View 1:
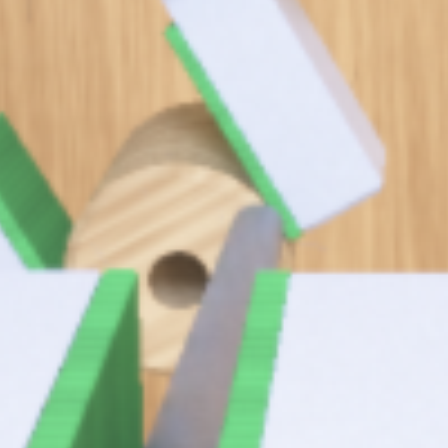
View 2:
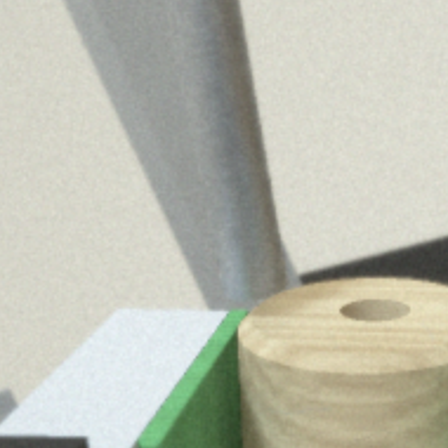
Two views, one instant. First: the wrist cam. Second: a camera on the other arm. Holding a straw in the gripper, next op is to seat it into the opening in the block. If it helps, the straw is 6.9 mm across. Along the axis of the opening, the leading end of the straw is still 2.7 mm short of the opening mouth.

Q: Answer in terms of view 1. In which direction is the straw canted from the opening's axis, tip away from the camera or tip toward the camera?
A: away
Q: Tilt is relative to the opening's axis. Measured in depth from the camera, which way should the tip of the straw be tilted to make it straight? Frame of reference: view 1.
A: Toward the camera
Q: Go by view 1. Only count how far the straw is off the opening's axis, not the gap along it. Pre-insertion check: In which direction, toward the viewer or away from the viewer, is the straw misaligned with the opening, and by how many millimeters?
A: Toward the viewer, 10.2 mm
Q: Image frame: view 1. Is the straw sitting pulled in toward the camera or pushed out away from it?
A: Pulled in toward the camera, 10.2 mm.
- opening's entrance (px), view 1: (178, 280)
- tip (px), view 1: (257, 229)
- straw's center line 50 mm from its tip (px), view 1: (242, 289)
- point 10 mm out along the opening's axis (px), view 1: (170, 304)
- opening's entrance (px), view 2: (375, 309)
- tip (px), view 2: (256, 287)
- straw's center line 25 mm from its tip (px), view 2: (214, 60)
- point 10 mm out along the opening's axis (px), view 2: (375, 223)
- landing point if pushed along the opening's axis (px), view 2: (257, 311)
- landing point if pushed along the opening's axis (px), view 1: (259, 224)
